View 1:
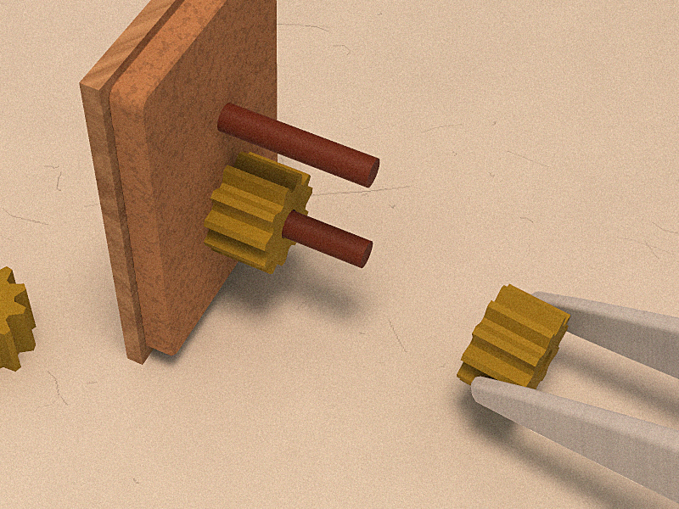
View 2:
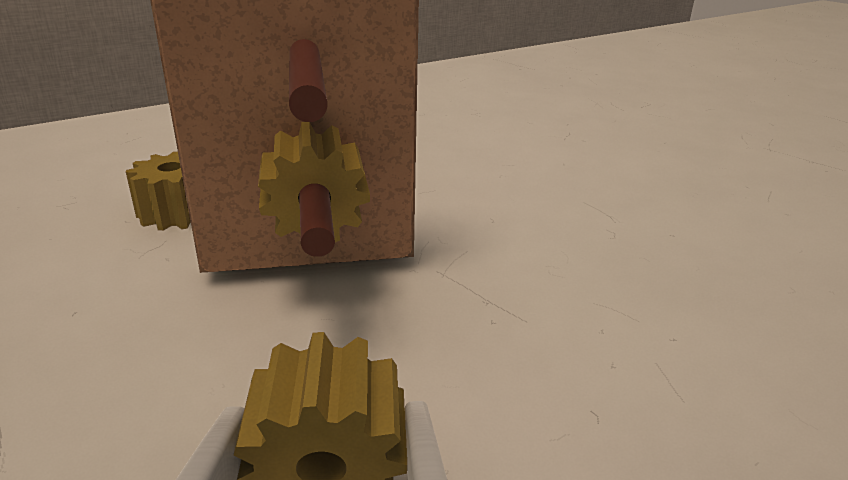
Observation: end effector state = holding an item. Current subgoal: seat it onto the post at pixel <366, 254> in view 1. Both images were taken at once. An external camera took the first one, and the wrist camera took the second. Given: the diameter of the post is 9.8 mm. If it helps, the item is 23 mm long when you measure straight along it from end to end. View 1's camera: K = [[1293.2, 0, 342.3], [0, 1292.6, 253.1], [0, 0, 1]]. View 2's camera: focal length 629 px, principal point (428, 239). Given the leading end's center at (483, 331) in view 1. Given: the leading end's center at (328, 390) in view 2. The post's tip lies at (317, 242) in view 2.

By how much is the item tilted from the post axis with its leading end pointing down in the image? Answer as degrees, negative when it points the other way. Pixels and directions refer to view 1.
-5.8
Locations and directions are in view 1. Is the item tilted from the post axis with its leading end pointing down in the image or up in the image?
up
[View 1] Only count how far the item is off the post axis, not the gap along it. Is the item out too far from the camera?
Yes
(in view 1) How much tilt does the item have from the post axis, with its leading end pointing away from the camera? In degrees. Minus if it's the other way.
3.0
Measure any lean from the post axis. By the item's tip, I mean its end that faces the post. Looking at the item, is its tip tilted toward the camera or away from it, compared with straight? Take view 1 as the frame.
away
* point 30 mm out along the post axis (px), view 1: (449, 287)
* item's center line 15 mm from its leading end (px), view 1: (523, 352)
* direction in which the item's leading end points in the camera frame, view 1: [-0.85, -0.44, 0.29]
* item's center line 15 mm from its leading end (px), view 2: (323, 439)
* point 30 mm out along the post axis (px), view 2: (322, 302)
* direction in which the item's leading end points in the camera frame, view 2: [-0.07, -0.51, 0.86]
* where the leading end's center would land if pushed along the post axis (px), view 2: (320, 288)
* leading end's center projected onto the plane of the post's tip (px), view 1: (364, 283)
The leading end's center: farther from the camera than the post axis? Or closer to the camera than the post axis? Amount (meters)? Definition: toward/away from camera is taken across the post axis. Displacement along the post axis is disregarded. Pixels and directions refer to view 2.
0.0162 m farther
